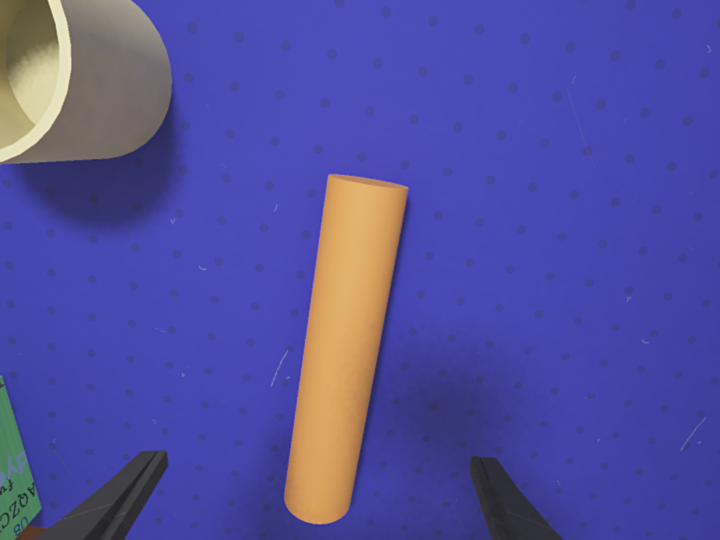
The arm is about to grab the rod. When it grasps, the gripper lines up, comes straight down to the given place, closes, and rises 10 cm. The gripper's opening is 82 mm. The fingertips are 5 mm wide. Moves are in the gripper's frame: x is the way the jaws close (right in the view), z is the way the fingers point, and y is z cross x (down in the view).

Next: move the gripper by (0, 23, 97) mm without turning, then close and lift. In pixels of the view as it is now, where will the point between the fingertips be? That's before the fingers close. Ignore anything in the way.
(337, 366)

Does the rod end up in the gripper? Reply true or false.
false

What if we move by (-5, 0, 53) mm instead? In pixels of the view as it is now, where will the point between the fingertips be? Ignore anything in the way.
(318, 367)

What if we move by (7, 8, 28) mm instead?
(348, 423)
